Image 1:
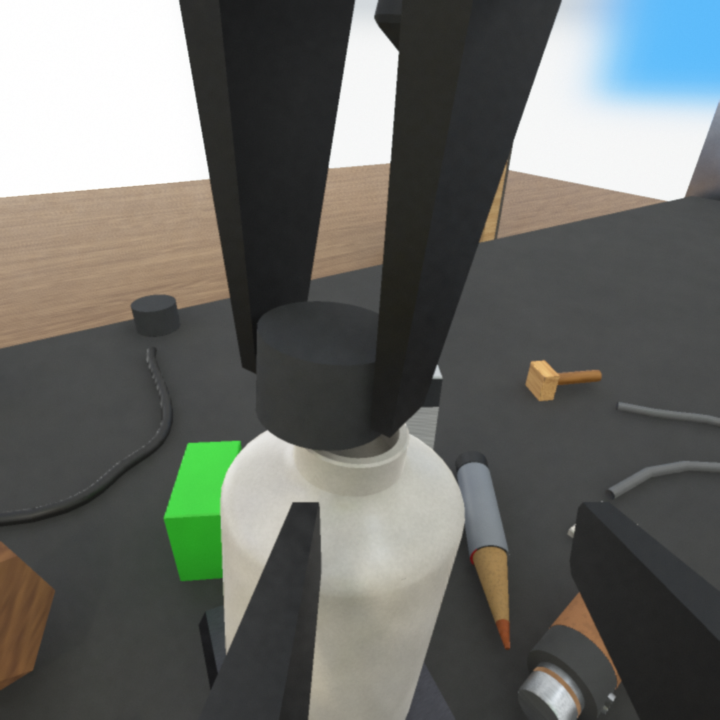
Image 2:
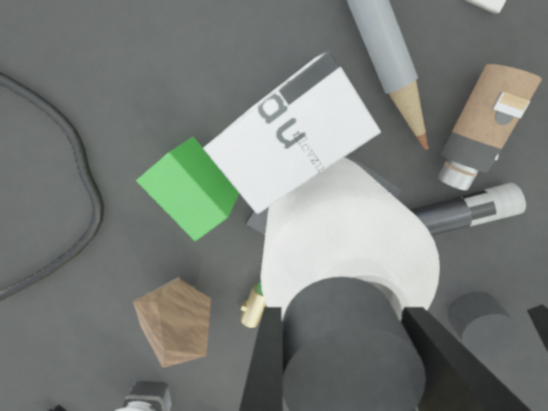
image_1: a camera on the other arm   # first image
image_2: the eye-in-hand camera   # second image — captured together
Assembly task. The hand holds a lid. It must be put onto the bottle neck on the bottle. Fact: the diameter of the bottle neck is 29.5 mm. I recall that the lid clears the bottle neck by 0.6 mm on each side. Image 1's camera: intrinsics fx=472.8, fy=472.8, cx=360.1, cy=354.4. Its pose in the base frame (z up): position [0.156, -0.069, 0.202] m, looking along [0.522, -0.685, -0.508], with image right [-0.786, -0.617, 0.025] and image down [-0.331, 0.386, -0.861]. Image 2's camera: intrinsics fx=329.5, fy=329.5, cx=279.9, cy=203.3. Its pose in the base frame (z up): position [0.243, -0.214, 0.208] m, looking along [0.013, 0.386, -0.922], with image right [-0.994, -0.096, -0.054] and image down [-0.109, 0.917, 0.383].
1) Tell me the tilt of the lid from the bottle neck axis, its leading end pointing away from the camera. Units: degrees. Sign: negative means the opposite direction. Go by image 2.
0
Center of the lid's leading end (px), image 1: (323, 408)
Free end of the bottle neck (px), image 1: (353, 426)
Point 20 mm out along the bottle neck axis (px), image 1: (361, 358)
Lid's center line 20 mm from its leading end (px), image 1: (330, 338)
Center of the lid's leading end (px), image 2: (337, 325)
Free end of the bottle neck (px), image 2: (363, 314)
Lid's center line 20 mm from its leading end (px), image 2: (351, 377)
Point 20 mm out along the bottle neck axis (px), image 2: (381, 363)
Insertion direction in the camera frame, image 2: [0.00, -0.31, 0.95]
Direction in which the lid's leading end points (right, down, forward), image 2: [0.00, -0.30, 0.95]
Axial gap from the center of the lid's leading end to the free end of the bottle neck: 3 mm
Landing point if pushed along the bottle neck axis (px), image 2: (336, 319)
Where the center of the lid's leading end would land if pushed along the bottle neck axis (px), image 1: (323, 417)
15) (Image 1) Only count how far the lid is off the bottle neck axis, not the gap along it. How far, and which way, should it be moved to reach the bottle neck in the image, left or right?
8 mm right
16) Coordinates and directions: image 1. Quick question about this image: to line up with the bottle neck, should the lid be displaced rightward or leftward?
It should be displaced rightward.
